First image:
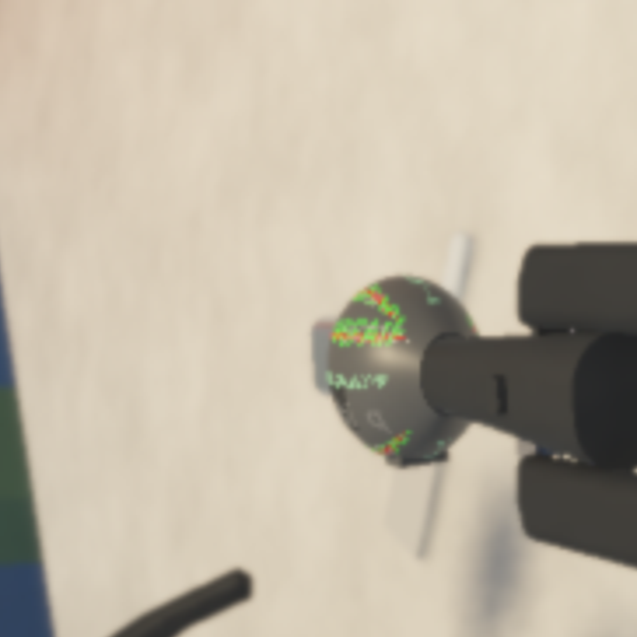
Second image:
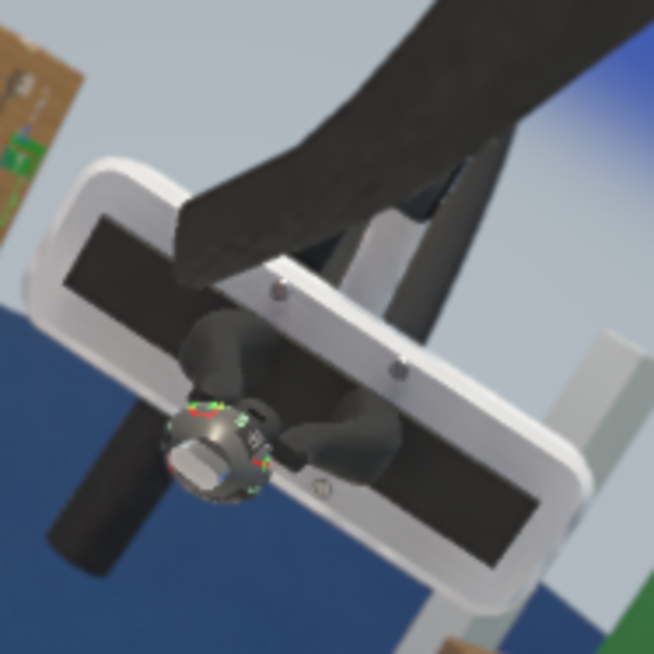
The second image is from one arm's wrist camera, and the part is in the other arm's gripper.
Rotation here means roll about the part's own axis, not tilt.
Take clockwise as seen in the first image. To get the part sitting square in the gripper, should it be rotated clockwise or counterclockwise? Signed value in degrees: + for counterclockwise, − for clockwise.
-4
